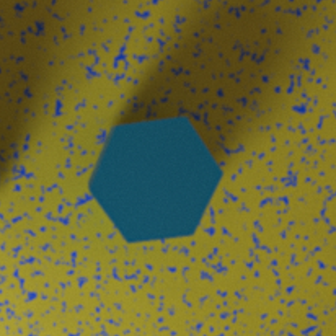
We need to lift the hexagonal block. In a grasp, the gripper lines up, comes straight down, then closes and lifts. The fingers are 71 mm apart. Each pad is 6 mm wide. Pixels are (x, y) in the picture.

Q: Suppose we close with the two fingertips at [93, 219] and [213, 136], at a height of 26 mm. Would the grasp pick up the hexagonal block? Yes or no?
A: Yes
